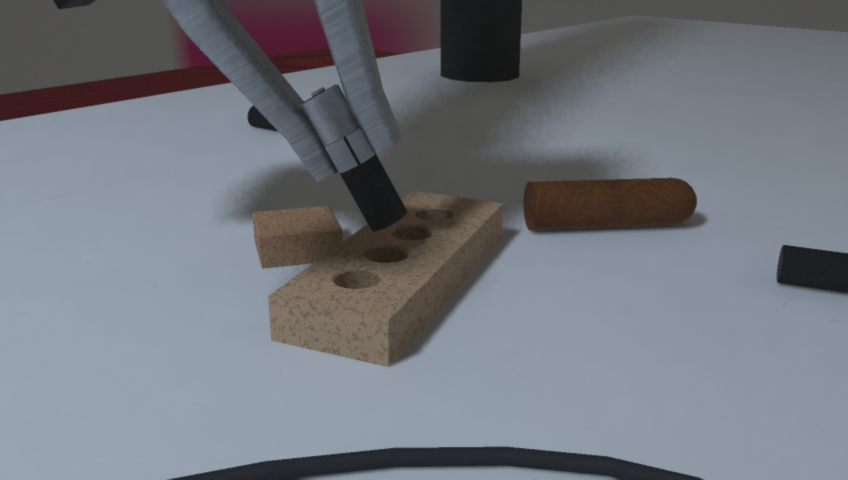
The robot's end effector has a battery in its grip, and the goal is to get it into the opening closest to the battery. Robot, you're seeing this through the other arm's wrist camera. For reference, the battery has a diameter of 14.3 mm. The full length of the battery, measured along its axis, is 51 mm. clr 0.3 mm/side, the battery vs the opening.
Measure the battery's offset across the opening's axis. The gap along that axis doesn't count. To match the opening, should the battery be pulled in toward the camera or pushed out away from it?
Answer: Pulled in
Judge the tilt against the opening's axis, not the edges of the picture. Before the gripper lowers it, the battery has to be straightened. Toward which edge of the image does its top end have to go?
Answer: Right
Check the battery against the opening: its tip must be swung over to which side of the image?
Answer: Left
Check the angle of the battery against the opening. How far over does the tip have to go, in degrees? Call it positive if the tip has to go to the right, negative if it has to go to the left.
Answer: -28°
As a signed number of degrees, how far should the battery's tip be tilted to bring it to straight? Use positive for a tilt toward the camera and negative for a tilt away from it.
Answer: -8°
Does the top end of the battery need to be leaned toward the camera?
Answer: Yes
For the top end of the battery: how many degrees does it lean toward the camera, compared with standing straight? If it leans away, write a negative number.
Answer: -8°
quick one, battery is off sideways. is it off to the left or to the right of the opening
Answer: to the right
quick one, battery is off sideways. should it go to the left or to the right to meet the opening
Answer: to the left
